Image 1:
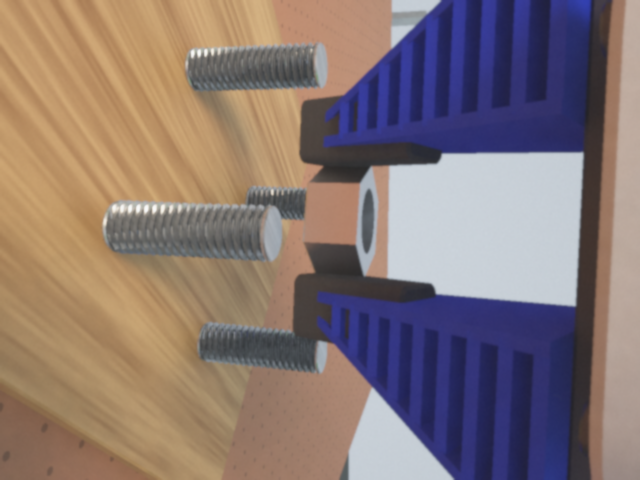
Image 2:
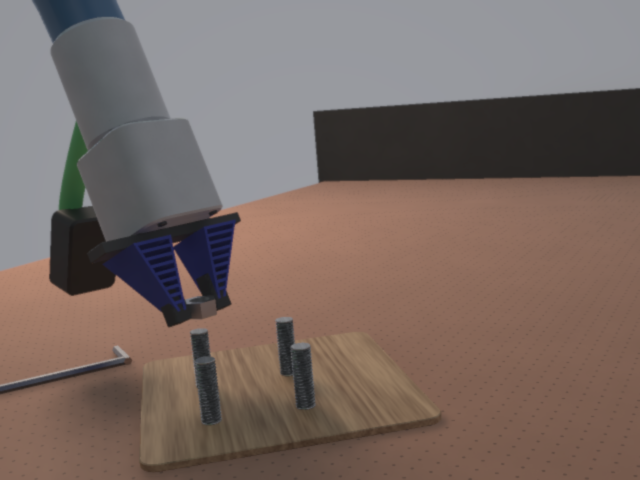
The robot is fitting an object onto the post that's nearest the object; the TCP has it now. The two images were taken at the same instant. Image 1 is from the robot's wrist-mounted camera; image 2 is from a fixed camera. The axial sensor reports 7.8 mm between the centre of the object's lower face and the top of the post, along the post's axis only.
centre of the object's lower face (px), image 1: (318,219)
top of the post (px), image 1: (273,233)
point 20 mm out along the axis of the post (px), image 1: (390,239)
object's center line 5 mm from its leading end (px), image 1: (347,220)
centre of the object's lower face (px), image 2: (201,315)
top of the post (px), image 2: (198,330)
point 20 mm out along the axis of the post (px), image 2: (194,294)
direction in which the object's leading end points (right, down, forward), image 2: [0.10, 0.98, 0.17]
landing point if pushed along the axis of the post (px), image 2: (202,329)
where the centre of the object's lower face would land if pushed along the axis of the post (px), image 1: (274,217)

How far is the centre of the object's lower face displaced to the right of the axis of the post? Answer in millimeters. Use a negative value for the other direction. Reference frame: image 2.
2.2

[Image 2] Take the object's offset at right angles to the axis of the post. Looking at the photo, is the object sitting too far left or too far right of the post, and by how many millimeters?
Too far right, 2.2 mm

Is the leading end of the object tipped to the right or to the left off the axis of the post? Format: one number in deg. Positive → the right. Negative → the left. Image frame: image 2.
1

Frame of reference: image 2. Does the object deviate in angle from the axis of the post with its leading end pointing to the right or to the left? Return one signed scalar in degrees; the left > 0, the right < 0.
-1

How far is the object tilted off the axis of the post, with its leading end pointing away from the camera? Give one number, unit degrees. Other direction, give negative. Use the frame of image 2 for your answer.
-1

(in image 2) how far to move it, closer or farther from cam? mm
closer, 1.8 mm

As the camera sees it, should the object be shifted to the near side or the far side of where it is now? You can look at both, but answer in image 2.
the near side

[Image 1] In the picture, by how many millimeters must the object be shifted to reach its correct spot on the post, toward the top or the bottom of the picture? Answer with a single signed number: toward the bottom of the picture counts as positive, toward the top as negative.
+2.8 mm

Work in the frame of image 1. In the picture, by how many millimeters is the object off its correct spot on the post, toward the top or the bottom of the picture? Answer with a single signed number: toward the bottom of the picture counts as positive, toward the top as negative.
-2.8 mm
